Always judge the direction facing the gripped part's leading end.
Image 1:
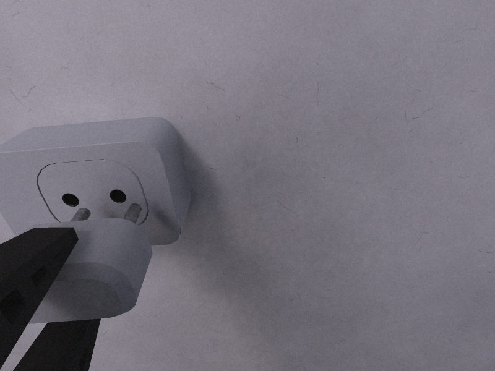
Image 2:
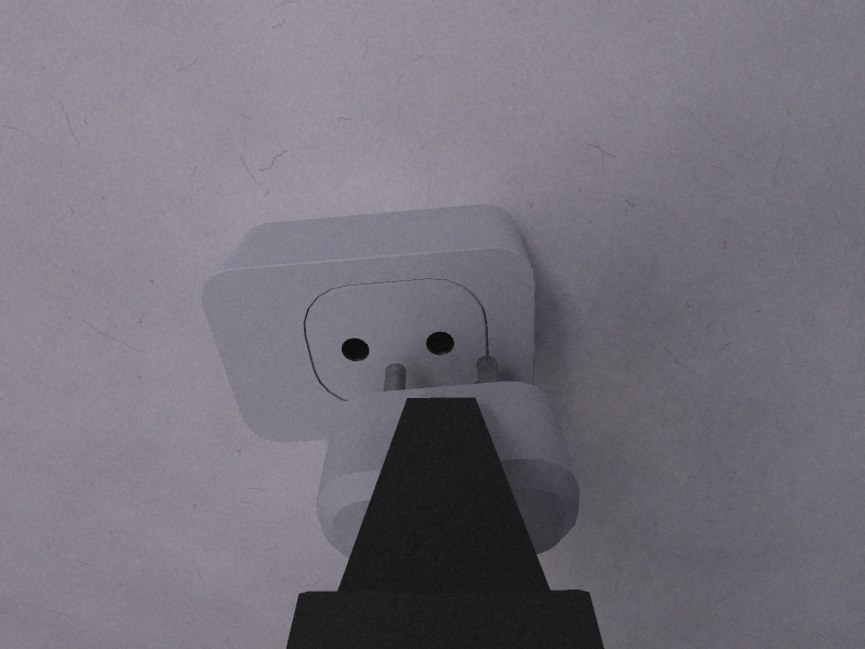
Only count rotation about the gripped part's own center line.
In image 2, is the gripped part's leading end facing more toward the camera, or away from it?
Away
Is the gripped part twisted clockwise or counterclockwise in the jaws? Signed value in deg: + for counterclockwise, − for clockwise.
-4
